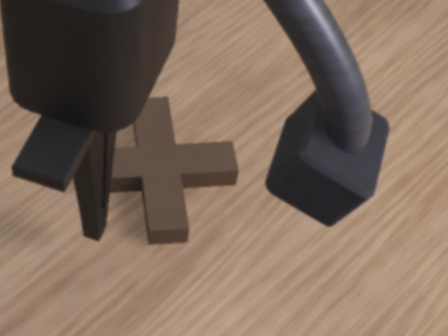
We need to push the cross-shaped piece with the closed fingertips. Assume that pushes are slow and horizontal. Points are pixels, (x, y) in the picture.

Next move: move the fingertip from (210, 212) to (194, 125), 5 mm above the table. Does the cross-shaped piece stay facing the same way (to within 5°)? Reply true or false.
false
